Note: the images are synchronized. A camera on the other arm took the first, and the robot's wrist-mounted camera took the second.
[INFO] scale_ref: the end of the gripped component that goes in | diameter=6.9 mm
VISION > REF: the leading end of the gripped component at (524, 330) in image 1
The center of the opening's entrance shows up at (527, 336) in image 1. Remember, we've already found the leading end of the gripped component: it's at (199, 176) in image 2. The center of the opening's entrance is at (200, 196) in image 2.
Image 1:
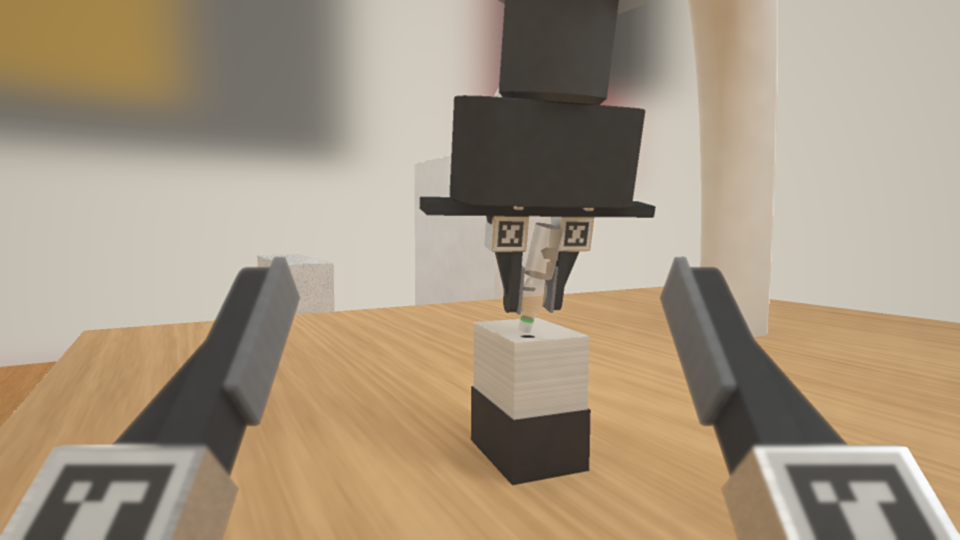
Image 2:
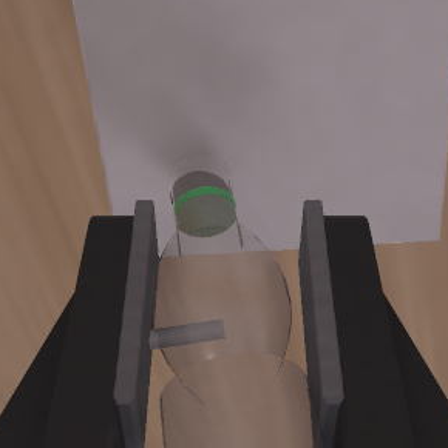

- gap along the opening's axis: 2.4 mm
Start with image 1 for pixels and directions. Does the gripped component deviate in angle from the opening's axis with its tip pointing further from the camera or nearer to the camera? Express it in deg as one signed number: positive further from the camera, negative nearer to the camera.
9
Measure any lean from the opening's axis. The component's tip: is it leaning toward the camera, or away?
away
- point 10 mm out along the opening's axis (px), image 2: (197, 245)
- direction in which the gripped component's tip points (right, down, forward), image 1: [-0.20, 0.95, 0.26]
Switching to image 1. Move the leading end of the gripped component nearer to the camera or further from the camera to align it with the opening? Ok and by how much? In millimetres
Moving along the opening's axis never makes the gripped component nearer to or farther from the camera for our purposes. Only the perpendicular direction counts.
nearer, 3.9 mm
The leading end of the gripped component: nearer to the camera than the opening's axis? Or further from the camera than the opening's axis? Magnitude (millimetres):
further, 3.9 mm
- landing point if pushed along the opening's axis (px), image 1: (524, 334)
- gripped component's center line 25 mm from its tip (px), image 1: (536, 282)
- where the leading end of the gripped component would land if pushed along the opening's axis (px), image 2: (200, 166)
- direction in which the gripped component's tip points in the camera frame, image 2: [-0.13, -0.73, 0.67]
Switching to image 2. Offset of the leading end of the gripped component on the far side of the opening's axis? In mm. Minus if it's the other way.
-4.2
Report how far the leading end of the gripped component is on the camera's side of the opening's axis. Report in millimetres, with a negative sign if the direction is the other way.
4.2
